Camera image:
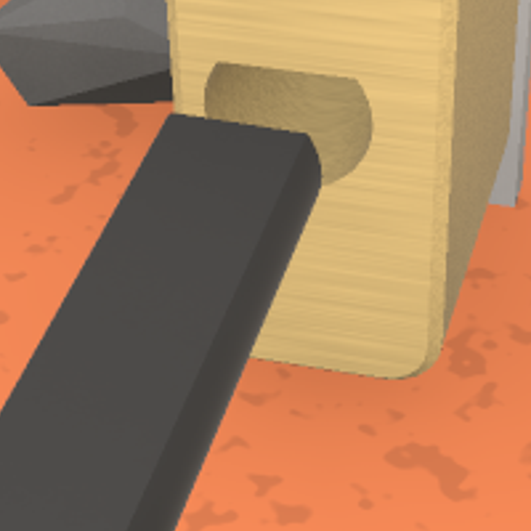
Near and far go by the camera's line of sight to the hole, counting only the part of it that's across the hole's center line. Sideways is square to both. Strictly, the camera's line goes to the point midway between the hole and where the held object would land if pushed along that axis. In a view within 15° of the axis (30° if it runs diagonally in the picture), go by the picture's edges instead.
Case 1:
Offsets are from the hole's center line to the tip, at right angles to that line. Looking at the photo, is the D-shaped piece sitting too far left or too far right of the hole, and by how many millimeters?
Too far left, 3.0 mm
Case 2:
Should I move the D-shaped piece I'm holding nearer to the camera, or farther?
I should move it nearer.
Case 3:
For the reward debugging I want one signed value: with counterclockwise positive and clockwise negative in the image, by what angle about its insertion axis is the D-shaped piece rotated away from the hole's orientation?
-2°
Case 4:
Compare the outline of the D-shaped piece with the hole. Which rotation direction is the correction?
Counterclockwise
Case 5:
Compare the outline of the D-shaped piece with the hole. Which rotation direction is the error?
Clockwise
